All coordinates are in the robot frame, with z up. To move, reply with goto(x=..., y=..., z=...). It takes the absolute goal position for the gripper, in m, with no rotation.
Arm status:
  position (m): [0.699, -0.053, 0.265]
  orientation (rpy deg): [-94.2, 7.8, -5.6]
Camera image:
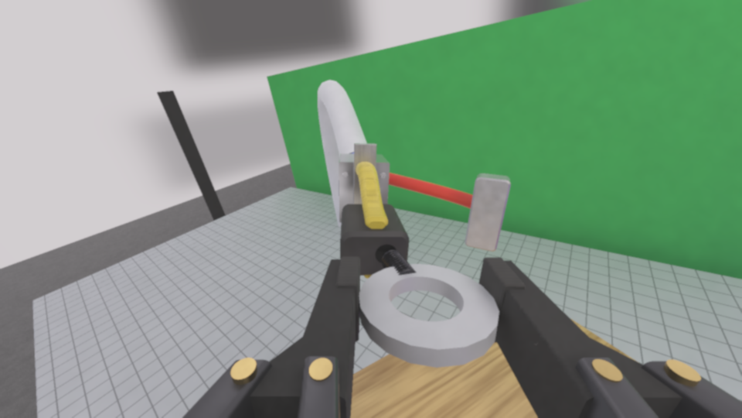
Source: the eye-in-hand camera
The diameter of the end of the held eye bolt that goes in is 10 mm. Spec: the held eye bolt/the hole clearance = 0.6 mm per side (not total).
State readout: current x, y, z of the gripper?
[0.699, -0.053, 0.265]
